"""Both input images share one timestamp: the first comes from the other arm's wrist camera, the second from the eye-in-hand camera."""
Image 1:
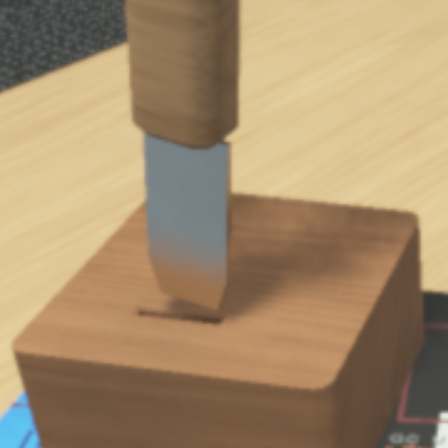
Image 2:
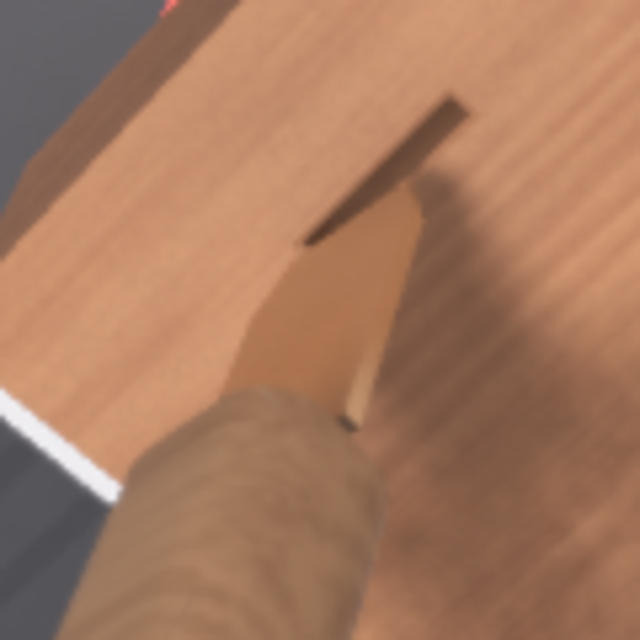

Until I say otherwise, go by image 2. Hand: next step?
Tilt the held knife's back end 5 degrees right and 6 degrees closer to the camera, pivoting on its leading end. Turn it 7 degrees counterclockwise, as seen from its back end. Move the held knife 2 mm right and 2 mm closer to the camera. Then push it straight in.
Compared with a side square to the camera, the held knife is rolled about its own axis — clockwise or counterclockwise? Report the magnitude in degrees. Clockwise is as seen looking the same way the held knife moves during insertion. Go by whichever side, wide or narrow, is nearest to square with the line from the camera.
Clockwise, 32 degrees
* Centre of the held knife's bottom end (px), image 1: x=190, y=300
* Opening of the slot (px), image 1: x=179, y=315
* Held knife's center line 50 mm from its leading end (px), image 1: x=185, y=74
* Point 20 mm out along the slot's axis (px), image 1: x=164, y=230
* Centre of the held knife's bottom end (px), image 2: x=351, y=224
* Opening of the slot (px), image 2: x=384, y=182
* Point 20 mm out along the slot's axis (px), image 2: x=371, y=279
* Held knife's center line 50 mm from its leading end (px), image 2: x=226, y=574
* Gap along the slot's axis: 4 mm
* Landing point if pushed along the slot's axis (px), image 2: x=354, y=204
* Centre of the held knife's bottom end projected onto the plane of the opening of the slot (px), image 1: x=193, y=317
